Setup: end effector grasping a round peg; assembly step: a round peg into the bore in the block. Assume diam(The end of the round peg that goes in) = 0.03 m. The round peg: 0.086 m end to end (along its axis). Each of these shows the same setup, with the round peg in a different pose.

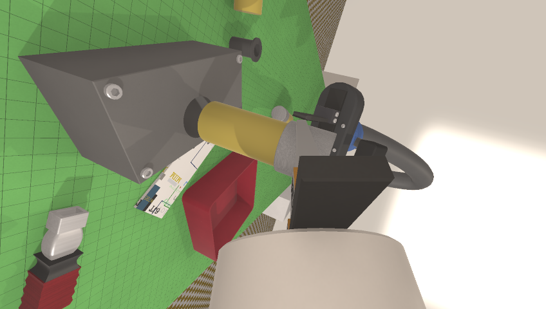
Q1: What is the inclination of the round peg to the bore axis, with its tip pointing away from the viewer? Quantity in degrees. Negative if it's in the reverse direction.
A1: 0

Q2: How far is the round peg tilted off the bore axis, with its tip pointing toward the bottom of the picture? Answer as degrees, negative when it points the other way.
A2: 0

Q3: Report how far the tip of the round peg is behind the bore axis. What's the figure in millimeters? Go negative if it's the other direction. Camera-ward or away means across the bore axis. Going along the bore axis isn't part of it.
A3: 0
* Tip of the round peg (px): (212, 121)
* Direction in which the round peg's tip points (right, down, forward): [-0.91, -0.32, 0.25]

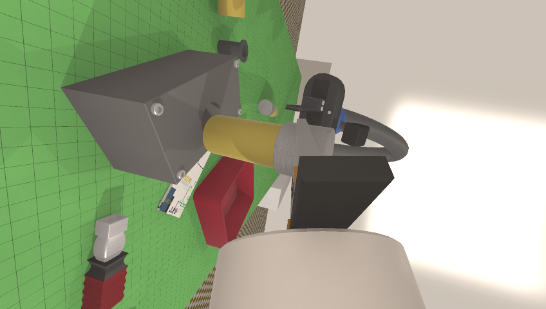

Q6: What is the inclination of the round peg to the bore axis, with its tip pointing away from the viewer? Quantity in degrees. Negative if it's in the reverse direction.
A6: 14

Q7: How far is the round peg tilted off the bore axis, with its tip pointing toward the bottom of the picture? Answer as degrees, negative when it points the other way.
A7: 1

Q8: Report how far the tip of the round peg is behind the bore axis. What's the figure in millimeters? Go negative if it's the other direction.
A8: -12
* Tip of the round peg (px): (217, 134)
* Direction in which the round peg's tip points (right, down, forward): [-0.90, -0.20, 0.38]

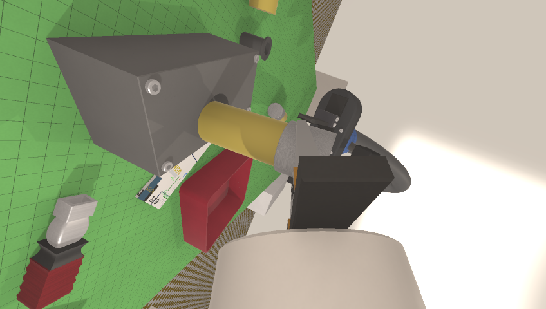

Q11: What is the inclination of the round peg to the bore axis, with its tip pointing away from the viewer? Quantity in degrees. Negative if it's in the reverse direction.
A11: 5

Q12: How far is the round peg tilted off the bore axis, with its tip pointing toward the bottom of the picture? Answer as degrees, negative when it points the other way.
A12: 4

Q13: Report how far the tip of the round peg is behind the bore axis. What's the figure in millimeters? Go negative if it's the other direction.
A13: -5
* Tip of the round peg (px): (212, 121)
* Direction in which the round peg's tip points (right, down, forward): [-0.91, -0.32, 0.25]

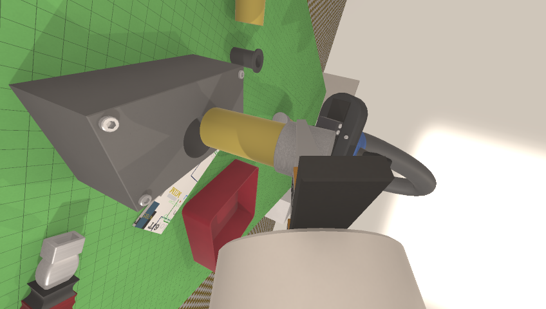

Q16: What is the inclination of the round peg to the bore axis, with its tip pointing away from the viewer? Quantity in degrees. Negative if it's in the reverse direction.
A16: 4

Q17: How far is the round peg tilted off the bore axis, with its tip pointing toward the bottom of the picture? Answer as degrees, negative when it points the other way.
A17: 3

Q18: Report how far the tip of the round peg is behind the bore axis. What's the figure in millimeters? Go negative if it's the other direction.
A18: 7
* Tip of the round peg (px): (214, 127)
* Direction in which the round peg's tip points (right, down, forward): [-0.91, -0.27, 0.31]

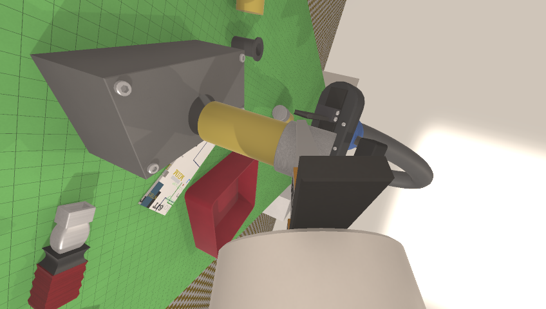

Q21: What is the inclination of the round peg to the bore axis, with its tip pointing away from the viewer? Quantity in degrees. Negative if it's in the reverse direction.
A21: 0

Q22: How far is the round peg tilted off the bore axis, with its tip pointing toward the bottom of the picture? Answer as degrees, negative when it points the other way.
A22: 0

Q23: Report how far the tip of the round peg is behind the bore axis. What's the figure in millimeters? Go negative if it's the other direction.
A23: -3
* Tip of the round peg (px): (212, 121)
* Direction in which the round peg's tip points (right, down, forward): [-0.91, -0.32, 0.25]

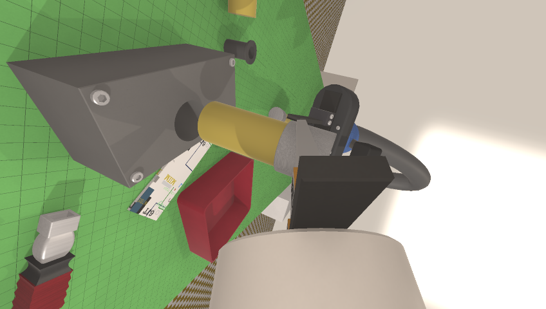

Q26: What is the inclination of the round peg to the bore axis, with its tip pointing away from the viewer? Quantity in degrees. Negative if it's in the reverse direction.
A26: 0

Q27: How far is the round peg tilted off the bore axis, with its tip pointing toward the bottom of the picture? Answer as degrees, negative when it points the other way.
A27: 0

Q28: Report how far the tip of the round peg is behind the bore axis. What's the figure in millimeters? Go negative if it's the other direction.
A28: 1
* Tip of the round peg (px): (212, 121)
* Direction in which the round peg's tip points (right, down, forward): [-0.91, -0.32, 0.25]

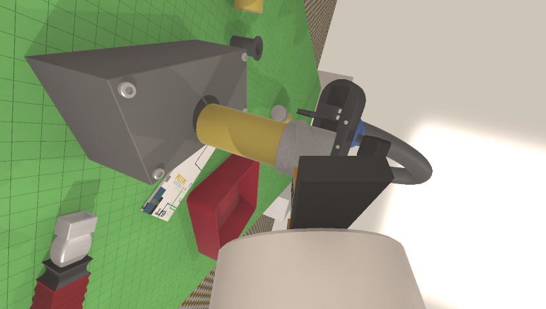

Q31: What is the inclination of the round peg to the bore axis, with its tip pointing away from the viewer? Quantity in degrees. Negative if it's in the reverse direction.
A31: 0

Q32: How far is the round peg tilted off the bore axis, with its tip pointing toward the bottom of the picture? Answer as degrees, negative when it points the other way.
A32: 0

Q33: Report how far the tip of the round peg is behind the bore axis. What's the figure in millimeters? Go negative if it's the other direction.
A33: -1
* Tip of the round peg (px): (210, 124)
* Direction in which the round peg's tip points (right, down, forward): [-0.93, -0.29, 0.23]

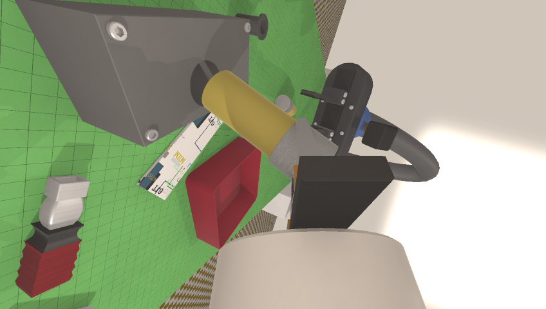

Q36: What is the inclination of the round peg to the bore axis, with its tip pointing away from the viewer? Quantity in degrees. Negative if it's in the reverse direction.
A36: -2

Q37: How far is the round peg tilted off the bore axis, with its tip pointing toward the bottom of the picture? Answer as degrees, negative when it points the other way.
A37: -19

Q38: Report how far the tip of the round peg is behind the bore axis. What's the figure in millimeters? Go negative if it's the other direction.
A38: -2
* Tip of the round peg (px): (219, 90)
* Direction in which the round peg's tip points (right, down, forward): [-0.78, -0.61, 0.12]
